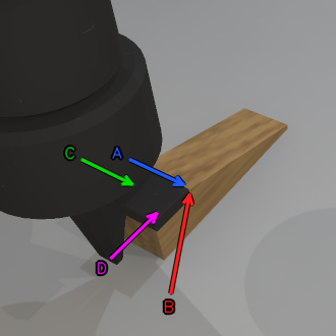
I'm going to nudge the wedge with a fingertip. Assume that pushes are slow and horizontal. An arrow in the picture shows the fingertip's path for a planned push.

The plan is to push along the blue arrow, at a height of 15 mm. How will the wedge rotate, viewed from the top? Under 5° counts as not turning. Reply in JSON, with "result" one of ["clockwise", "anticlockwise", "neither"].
{"result": "anticlockwise"}
